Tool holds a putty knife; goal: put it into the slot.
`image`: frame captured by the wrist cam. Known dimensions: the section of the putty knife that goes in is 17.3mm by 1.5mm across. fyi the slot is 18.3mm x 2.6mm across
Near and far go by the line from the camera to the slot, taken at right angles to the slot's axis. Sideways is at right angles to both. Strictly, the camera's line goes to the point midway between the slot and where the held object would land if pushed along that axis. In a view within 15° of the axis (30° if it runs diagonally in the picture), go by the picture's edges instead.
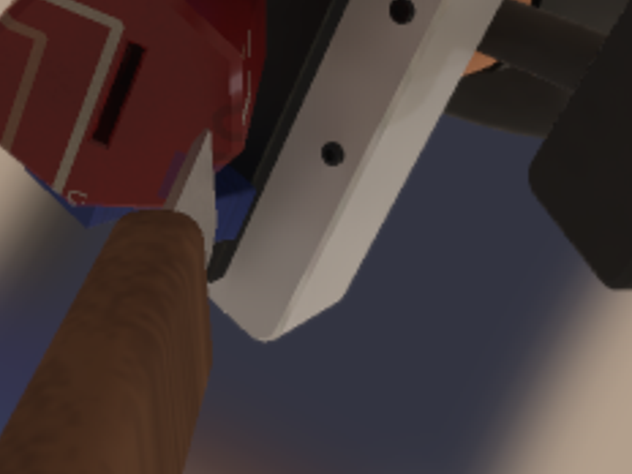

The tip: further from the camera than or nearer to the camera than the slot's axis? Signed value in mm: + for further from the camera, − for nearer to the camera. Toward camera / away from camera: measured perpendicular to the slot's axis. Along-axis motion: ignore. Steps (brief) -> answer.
Tip at (211, 176), slot at (116, 96)
Gap along the axis ≈ 8.0 mm
Pushed straight in, it lands at (218, 151)
Its miss has a component of 15.9 px further from the camera
Scale that way ≈ 5.6 px/mm
Offset = 15.9 / 5.6 = 2.8 mm
=> 2.8

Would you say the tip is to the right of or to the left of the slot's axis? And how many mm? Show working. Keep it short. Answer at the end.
Tip at (211, 176), slot at (116, 96)
Gap along the axis ≈ 8.0 mm
Pushed straight in, it lands at (218, 151)
Its miss has a component of 114.4 px to the right
Scale that way ≈ 6.55 px/mm
Offset = 114.4 / 6.55 = 17.5 mm
=> 17.5 mm right

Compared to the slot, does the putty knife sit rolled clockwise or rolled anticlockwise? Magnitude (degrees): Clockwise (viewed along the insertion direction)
26° anticlockwise

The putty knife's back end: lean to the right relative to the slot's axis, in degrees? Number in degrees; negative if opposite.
-3

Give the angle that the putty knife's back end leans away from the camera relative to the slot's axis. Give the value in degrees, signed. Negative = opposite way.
-7
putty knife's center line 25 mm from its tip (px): (181, 254)
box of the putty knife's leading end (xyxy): [204, 128, 216, 223]
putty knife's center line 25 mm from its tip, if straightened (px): (183, 275)
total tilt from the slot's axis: 7°
